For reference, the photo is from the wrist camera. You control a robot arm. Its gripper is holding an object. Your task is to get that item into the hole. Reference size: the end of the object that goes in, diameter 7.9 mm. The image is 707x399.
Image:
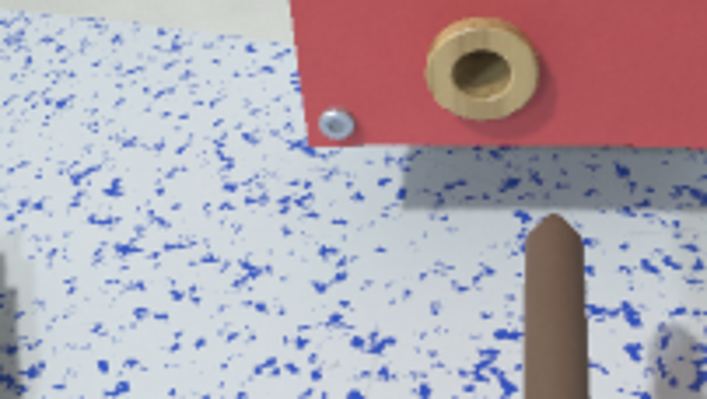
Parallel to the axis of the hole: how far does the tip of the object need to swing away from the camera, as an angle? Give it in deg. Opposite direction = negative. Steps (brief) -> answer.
Tip at (553, 224)
30 mm back along its center line: (556, 381)
If it were straight, that would be at (562, 389)
The difference has a component of 8.1 px closer to the camera
At about 5.64 px/mm, that's 8.1 / 5.64 = 1.4 mm
Its tail end leans asin(1.4 / 30) = 3° that way, so its tip points farther from the camera
Answer: -3
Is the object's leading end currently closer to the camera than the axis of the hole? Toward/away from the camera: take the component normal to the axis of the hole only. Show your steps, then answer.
Tip at (553, 224), hole at (482, 76)
Gap along the axis ≈ 34.4 mm
Pushed straight in, it lands at (545, 87)
Its miss has a component of 12.5 px farther from the camera
Scale that way ≈ 5.19 px/mm
Offset = 12.5 / 5.19 = 2.4 mm
Answer: no
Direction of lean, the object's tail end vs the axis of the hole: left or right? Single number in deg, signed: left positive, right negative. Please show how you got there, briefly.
Tip at (553, 224)
30 mm back along its center line: (556, 381)
If it were straight, that would be at (562, 389)
The difference has a component of 6.5 px left
At about 8.53 px/mm, that's 6.5 / 8.53 = 0.8 mm
Its tail end leans asin(0.8 / 30) = 2° that way, so its tip points right
Answer: +2
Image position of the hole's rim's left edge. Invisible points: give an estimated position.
(453, 76)
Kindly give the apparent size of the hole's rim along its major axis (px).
58
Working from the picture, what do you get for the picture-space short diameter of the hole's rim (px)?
47
